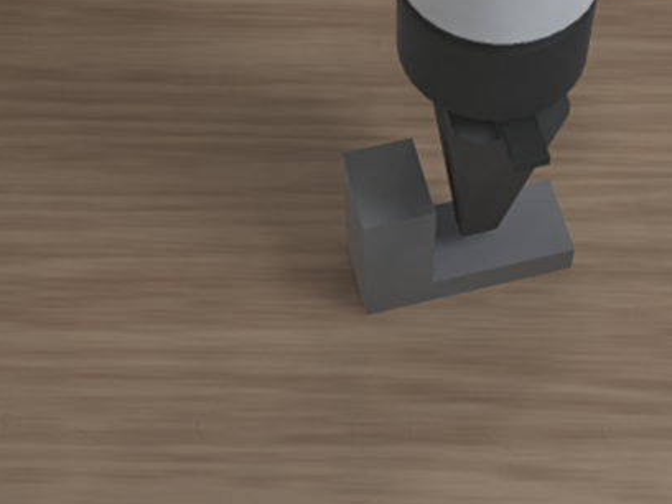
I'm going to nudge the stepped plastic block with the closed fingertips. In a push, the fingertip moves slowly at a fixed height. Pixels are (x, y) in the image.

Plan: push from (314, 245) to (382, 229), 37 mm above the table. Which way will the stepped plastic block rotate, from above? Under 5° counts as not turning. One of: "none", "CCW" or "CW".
none
